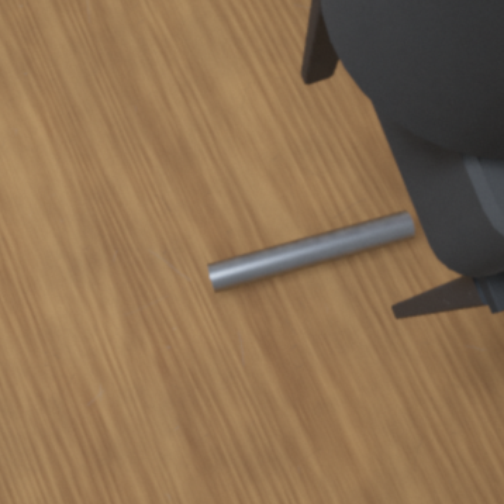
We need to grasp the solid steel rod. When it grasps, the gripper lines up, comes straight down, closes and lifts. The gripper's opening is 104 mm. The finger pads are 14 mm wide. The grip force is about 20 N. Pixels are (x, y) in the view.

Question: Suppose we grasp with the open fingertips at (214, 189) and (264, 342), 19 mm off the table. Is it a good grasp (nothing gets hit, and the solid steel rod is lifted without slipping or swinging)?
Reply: No.
